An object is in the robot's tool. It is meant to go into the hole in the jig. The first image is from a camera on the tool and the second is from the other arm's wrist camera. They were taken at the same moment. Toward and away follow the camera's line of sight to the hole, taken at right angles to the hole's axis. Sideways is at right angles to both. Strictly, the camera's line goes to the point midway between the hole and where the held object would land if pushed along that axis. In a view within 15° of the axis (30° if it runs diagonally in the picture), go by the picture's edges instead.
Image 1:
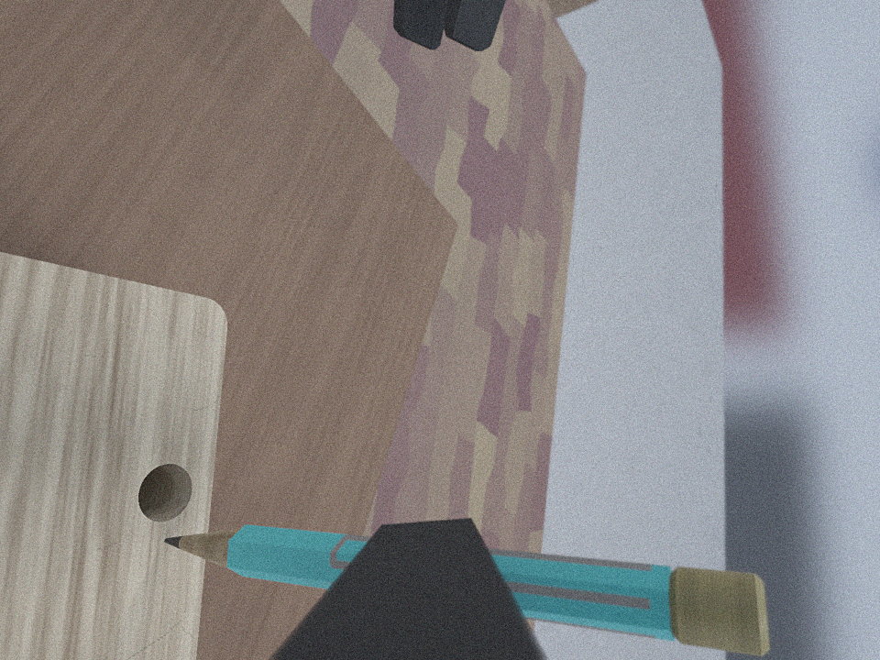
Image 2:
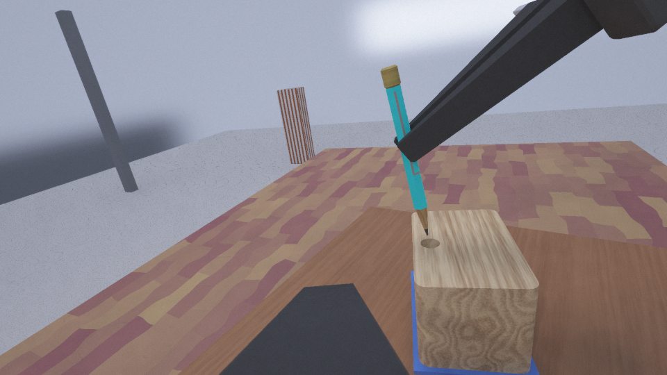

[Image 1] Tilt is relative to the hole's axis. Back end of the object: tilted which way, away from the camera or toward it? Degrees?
Away from the camera, 8°
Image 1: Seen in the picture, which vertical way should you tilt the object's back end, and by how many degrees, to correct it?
Down, 4°
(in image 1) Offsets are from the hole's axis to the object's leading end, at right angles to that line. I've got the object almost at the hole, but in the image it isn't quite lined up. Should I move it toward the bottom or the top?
top
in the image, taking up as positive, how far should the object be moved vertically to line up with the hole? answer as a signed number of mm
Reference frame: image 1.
+10.2 mm
